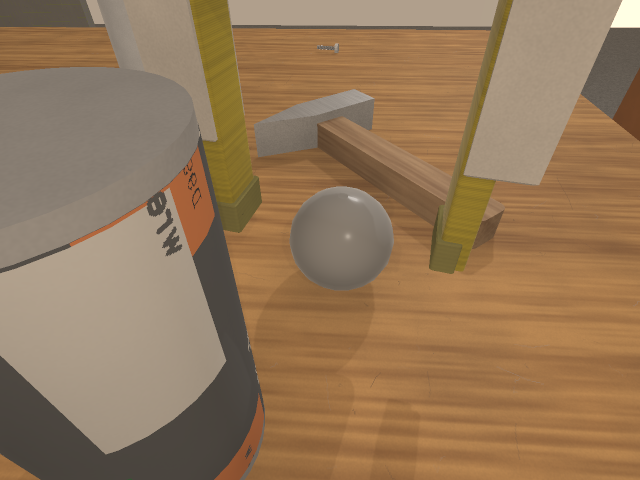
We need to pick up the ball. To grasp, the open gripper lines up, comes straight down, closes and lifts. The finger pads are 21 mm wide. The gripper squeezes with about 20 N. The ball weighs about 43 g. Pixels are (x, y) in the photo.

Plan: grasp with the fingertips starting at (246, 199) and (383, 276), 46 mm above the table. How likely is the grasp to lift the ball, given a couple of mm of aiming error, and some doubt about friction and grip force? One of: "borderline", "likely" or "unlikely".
unlikely
